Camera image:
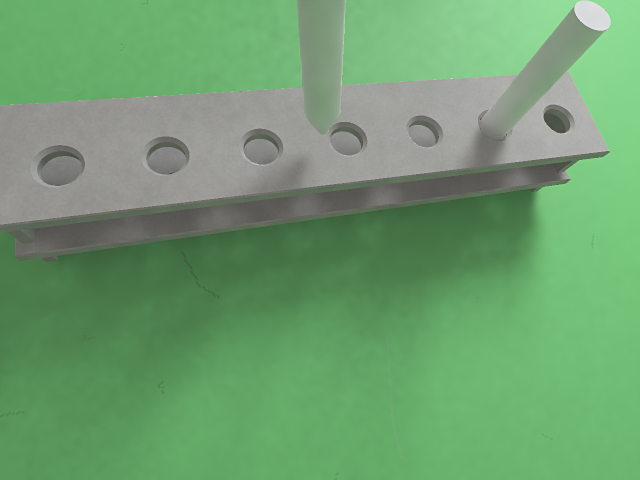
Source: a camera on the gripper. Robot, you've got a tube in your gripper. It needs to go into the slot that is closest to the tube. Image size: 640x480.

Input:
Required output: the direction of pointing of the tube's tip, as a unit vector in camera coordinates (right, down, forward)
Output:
[-0.01, 0.39, 0.92]
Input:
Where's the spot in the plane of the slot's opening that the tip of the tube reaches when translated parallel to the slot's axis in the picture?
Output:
(319, 142)
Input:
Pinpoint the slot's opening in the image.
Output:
(347, 138)
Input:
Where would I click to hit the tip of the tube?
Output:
(322, 131)
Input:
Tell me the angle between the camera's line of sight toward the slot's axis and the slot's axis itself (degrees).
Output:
37 degrees
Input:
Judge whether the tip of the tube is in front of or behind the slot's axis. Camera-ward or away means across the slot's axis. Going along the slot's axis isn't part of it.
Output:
in front
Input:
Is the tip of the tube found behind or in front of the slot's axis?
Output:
in front
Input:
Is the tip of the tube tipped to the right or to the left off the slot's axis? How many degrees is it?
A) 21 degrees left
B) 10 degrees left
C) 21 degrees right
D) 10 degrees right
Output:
D
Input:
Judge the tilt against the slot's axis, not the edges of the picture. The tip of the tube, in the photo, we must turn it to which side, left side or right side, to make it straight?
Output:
left
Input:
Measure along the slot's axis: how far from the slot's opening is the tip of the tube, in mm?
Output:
6 mm
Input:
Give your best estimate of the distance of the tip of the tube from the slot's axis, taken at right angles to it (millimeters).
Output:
9 mm
